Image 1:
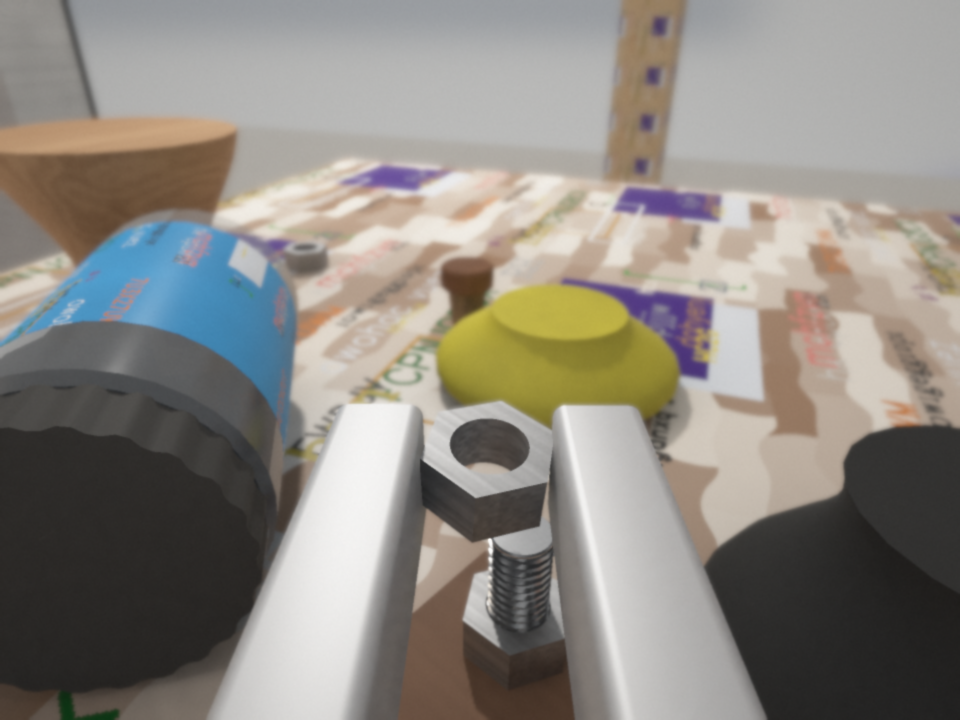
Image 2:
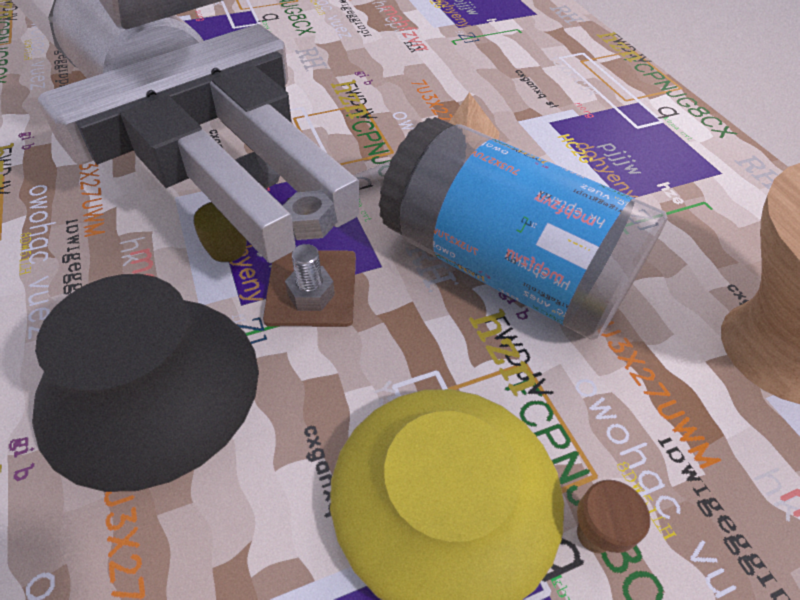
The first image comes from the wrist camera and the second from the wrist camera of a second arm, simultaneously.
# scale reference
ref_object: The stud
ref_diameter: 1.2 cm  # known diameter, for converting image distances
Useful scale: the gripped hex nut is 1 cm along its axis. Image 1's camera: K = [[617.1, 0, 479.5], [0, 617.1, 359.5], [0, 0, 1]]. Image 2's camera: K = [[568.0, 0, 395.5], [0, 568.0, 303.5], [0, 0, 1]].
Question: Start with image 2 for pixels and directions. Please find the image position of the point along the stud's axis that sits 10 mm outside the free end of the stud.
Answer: (302, 236)
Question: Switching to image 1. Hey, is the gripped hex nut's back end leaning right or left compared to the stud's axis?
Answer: right
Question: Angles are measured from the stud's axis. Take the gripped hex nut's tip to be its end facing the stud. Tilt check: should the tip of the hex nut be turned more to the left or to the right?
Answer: right
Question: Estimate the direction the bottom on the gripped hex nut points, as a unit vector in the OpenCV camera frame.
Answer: [-0.06, 0.81, 0.58]
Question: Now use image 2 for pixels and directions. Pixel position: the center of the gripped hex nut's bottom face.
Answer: (312, 224)
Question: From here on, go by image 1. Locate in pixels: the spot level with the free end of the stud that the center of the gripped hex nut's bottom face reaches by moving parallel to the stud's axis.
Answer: (484, 540)
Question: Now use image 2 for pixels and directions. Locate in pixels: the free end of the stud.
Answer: (305, 253)
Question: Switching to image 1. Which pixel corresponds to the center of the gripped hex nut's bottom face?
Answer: (485, 490)
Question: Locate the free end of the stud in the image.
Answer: (522, 531)
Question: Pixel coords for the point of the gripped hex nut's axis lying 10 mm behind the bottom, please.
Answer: (489, 445)
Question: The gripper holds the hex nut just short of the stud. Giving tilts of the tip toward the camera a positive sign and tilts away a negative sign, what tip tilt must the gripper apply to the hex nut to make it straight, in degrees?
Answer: +7°
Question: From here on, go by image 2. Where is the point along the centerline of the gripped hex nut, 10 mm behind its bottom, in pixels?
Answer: (307, 205)
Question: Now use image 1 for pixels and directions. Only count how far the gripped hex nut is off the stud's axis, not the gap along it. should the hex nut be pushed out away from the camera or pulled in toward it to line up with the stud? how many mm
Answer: pushed out away from the camera, 2.7 mm
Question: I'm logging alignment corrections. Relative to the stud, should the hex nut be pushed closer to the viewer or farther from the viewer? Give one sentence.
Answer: It should be pushed farther from the viewer.
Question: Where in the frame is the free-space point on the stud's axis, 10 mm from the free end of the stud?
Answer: (525, 487)
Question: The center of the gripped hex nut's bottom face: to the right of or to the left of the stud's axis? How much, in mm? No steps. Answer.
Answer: 6.6 mm left
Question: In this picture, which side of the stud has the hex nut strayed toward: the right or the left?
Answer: It has strayed toward the left.
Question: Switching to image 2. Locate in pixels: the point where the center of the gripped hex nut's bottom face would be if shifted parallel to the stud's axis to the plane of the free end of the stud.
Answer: (314, 243)
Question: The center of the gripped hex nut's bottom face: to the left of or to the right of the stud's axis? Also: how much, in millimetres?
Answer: 4.6 mm right
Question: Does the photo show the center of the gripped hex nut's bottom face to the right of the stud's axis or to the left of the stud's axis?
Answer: right
